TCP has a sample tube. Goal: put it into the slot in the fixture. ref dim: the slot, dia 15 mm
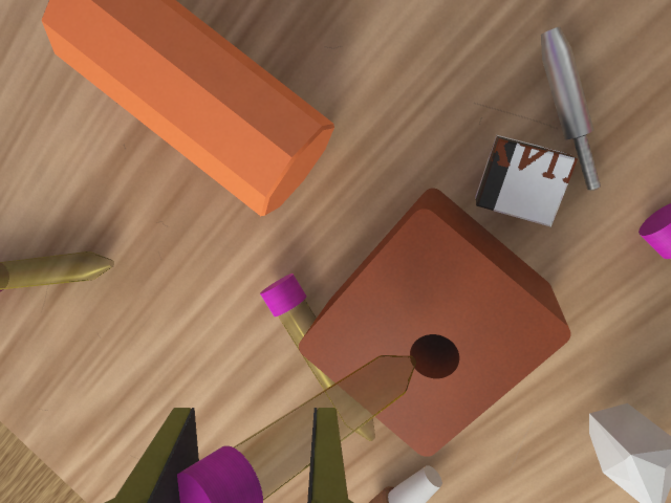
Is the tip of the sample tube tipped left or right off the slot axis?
Right
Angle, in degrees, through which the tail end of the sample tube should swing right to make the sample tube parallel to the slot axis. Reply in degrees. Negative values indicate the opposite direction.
27
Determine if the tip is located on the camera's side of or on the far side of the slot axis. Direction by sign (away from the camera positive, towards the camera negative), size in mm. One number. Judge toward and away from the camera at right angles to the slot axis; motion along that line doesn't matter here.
-2
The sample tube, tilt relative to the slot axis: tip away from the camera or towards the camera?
Towards
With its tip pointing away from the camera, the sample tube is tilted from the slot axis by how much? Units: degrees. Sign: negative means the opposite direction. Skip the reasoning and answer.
-4
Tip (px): (411, 360)
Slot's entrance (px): (434, 356)
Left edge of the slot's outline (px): (410, 351)
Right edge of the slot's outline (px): (459, 362)
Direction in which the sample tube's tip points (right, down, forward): [0.66, -0.23, 0.72]
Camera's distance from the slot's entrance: 16.3 cm
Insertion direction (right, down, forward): [0.24, -0.28, 0.93]
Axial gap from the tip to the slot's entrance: 9 mm
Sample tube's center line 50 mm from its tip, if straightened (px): (385, 479)
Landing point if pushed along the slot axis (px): (414, 346)
